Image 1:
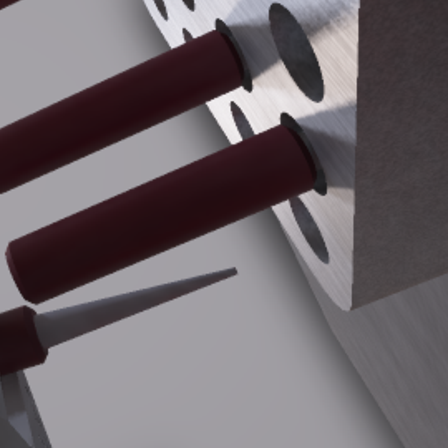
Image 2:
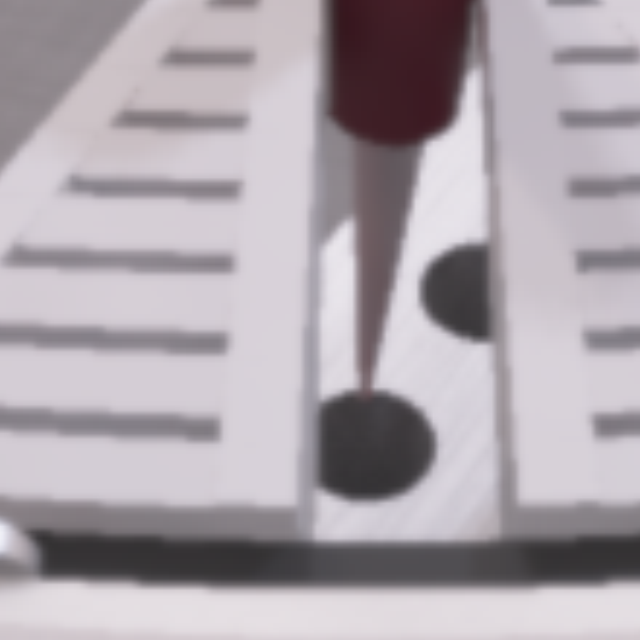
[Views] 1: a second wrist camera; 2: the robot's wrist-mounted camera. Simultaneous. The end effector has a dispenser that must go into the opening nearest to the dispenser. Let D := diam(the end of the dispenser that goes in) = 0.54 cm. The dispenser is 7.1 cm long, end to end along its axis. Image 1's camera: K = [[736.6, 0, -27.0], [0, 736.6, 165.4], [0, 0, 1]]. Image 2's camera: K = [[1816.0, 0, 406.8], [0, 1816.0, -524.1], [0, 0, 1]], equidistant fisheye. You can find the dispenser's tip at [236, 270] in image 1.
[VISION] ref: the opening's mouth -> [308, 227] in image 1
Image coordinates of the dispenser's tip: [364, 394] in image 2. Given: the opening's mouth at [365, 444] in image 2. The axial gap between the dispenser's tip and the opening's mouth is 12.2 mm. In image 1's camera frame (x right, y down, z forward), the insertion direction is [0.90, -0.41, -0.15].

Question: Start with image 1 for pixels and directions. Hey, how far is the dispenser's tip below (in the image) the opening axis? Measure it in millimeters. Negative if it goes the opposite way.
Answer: 1.8
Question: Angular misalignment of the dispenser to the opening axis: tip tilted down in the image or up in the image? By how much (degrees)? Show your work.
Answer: Tip at [236, 270]
30 mm back along its center line: [43, 331]
If it were straight, that would be at [48, 347]
The difference has a component of 16.7 px up in the image
At about 6.75 px/mm, that's 16.7 / 6.75 = 2.5 mm
Its rear end leans asin(2.5 / 30) = 5° that way, so its tip points down in the image
Answer: 5° down
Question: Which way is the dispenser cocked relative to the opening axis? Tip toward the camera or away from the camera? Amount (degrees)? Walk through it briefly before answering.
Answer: Tip at [236, 270]
30 mm back along its center line: [43, 331]
If it were straight, that would be at [48, 347]
The difference has a component of 0.7 px away from the camera
At about 1.03 px/mm, that's 0.7 / 1.03 = 0.7 mm
Its rear end leans asin(0.7 / 30) = 1° that way, so its tip points toward the camera
Answer: 1° toward
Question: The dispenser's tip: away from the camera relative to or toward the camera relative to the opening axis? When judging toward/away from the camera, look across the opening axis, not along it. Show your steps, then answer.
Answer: Image 1: tip at [236, 270], opening at [308, 227]
Image 2: tip at [364, 394], opening at [365, 444]
Let g be the gap along the axis, d the offset away from image 1's camera, and s the offset downward in image 1
s ≈ 1.8 mm
In image 1 it looks 11.4 mm out along the axis: 0.98 g + 0.2 d = 11.4
In image 2 it looks 3.9 mm out along the axis: 0.55 g + 0.71 d - 0.44 s = 3.9
Solving: g = 12.2 mm, d = -2.9 mm
Answer: toward
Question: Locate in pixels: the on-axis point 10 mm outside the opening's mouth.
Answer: [243, 253]
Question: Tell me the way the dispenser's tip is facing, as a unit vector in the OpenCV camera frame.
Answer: [0.92, -0.34, -0.20]
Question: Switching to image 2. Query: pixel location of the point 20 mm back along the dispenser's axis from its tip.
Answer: [380, 219]
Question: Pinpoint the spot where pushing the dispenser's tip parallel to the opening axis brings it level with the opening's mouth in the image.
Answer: [364, 476]
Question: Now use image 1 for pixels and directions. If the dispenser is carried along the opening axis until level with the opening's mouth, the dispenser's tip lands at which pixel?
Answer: [317, 237]
